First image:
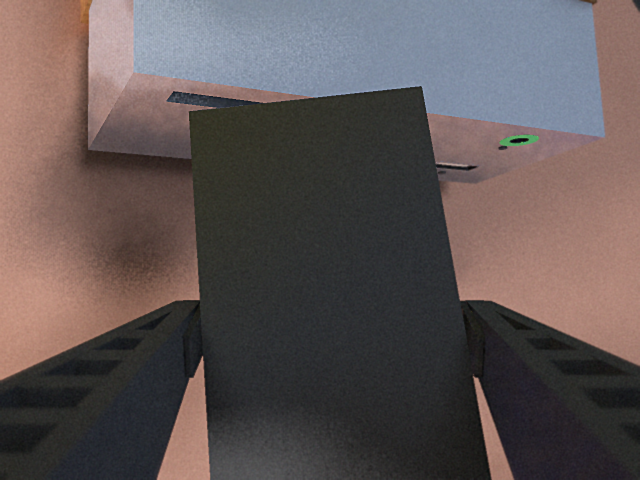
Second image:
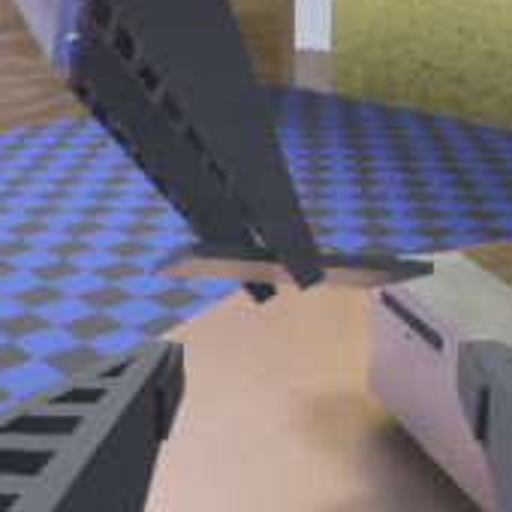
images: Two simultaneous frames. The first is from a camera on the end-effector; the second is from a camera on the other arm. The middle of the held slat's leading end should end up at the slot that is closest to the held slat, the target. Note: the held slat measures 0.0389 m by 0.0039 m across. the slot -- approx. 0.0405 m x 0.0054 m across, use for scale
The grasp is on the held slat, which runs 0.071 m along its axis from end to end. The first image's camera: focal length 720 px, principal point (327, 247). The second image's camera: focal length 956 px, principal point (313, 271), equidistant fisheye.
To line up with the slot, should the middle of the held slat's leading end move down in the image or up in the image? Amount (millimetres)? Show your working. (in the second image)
Tip at (400, 276), slot at (410, 319)
Gap along the axis ≈ 3.7 mm
Pushed straight in, it lands at (411, 274)
Its miss has a component of 44.0 px up in the image
Scale that way ≈ 3.33 px/mm
Offset = 44.0 / 3.33 = 13.2 mm
=> Down, 13.2 mm
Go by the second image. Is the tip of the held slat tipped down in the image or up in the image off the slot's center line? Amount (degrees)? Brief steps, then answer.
Tip at (400, 276)
50 mm back along its center line: (241, 264)
If it were straight, that would be at (239, 298)
The difference has a component of 32.4 px up in the image
At about 3.61 px/mm, that's 32.4 / 3.61 = 9.0 mm
Its back end leans asin(9.0 / 50) = 10° that way, so its tip points down in the image
=> Down, 10°
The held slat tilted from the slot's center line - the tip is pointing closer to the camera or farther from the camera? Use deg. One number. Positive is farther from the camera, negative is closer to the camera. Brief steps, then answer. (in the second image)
If it were straight, the held slat would be seen about 64° from end-on
It's seen about 61° from end-on
Its back end leans 64 - 61 = 3° closer to the camera, so its tip points farther from the camera
=> 3
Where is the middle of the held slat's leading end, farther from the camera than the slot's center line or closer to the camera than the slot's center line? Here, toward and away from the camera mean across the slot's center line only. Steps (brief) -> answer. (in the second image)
The second image: tip at (400, 276), slot at (410, 319)
The first image: tip at (306, 103), slot at (276, 109)
Let g be the gap along the axis, d the offset away from the second image's camera, and s the offset downward in the second image
s ≈ -13.2 mm
In the second image it looks 0.8 mm out along the axis: 0.9 g + 0.44 d + 0.01 s = 0.8
In the first image it looks 5.0 mm across the axis (right is positive): -1.0 d + 0.03 s = 5.0
Solving: g = 3.7 mm, d = -5.4 mm
=> Closer
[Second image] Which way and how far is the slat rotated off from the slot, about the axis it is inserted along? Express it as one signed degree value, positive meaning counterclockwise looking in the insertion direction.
+27°
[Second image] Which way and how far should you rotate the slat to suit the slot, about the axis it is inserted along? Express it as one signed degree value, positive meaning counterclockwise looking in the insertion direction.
-27°
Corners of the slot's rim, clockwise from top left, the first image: (173, 91), (377, 117), (363, 125), (165, 101)
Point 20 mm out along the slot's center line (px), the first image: (279, 214)
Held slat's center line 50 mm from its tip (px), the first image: (341, 403)
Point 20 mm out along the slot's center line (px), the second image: (349, 328)
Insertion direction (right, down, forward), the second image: [0.93, -0.12, 0.35]
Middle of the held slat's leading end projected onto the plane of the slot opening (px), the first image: (305, 82)
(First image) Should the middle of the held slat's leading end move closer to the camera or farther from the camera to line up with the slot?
Farther
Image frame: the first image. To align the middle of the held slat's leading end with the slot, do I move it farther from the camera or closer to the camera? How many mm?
Farther, 13.3 mm
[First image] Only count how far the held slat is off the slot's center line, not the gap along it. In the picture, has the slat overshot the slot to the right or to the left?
It has overshot to the right.
